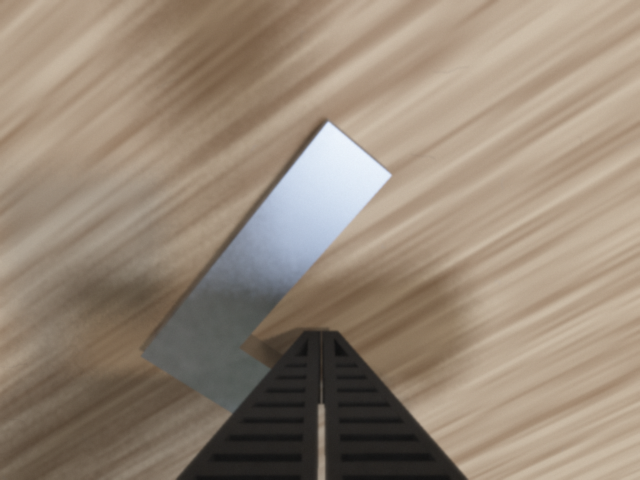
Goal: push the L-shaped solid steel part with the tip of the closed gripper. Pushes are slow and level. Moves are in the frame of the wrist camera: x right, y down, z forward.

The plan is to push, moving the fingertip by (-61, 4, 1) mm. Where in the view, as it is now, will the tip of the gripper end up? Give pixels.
(145, 347)

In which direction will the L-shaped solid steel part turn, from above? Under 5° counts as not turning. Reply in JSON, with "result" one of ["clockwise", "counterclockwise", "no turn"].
{"result": "clockwise"}
